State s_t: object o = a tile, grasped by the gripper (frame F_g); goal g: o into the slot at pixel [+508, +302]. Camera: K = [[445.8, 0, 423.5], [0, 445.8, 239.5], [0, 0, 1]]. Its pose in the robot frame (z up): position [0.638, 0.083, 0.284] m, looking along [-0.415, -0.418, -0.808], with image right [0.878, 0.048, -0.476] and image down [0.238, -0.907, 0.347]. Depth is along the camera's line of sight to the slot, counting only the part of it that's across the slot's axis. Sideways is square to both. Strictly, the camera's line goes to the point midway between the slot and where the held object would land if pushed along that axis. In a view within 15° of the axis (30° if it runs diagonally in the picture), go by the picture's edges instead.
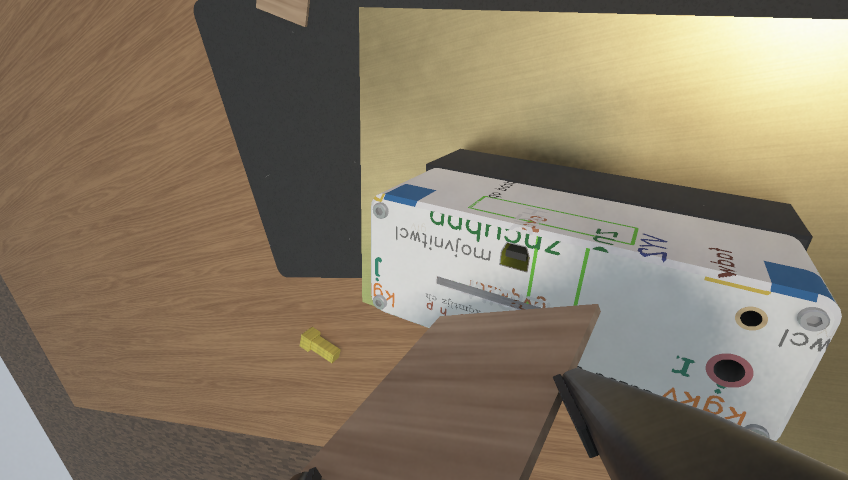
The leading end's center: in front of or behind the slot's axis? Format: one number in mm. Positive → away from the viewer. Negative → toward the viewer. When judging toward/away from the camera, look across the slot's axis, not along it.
-7
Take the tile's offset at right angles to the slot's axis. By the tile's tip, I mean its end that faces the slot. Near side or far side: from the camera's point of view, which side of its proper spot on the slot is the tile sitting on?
Near side
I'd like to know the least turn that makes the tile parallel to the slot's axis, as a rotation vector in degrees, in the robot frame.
[-7, 3, 0]
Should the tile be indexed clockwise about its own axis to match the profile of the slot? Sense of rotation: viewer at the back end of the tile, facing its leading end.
Yes
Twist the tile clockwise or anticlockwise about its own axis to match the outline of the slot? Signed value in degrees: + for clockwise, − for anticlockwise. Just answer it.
28
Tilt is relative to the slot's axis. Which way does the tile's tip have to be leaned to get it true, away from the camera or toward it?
Away
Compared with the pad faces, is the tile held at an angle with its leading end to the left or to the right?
Right
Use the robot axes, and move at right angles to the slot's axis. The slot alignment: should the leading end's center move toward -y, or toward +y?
-y
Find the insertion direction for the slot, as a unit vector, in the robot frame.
[0.00, 0.00, -1.00]
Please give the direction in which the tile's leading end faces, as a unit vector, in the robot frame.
[0.06, 0.12, -0.99]
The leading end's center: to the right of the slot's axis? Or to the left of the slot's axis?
Right
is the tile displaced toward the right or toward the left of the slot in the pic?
toward the right
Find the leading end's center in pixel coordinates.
(510,313)
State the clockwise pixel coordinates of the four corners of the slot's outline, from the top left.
(436,276), (592,323), (590,332), (436,283)
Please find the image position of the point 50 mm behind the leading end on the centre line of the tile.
(413,453)
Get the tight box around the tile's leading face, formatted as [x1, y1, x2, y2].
[440, 303, 601, 321]
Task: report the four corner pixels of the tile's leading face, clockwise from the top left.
(440,315), (598,303), (601,311), (442,321)
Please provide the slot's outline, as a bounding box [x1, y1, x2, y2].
[436, 276, 592, 332]
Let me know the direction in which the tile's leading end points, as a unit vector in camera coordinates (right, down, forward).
[0.53, -0.44, 0.73]
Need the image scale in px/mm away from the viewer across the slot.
2.6
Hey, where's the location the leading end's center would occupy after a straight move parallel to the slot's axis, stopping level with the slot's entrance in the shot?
(525,291)
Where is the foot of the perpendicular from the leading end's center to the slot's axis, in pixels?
(492,324)
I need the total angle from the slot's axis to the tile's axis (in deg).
8°
